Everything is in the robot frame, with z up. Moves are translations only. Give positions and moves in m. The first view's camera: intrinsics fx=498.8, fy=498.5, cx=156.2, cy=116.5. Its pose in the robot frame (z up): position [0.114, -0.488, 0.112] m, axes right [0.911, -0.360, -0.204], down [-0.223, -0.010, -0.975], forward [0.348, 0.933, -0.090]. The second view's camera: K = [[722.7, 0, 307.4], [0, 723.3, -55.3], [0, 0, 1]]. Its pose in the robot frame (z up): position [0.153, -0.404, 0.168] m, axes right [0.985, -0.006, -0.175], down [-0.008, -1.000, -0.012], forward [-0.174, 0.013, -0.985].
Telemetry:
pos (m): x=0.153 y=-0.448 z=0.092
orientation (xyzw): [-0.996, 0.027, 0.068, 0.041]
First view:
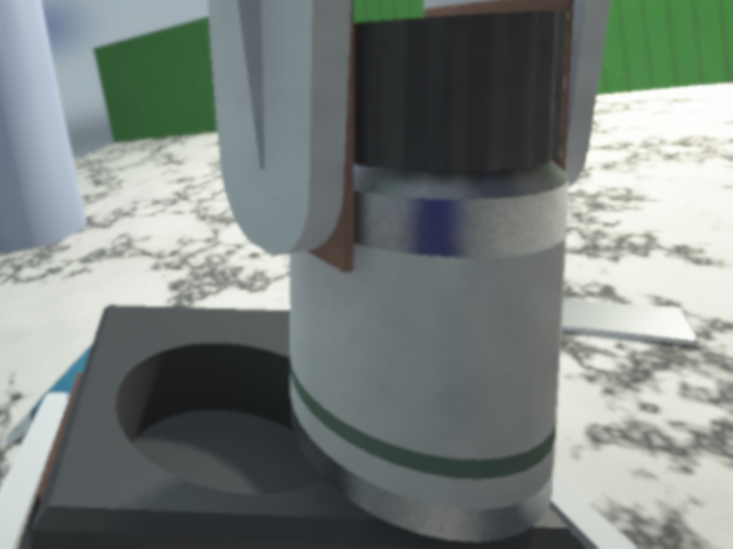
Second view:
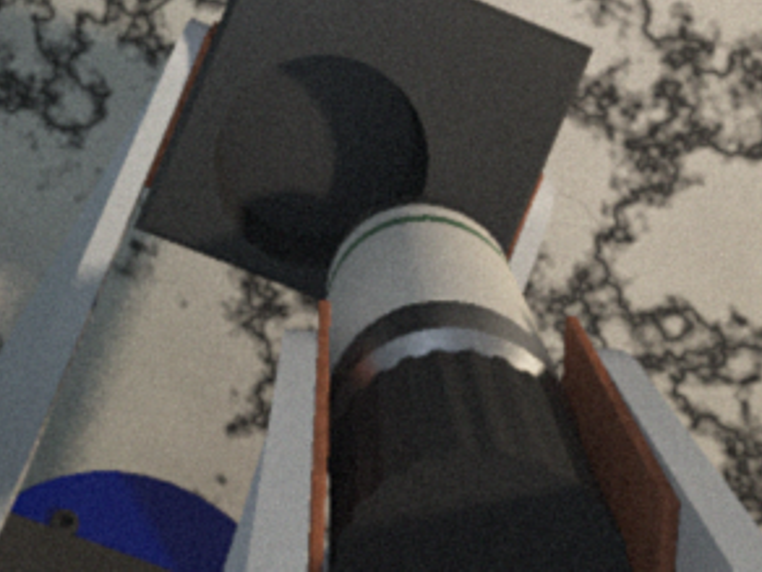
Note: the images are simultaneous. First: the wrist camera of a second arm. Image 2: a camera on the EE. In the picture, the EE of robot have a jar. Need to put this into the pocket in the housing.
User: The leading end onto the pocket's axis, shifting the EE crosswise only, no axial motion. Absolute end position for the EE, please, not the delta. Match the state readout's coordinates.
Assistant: x=0.141 y=-0.432 z=0.095
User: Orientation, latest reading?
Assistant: [-0.996, 0.027, 0.068, 0.041]
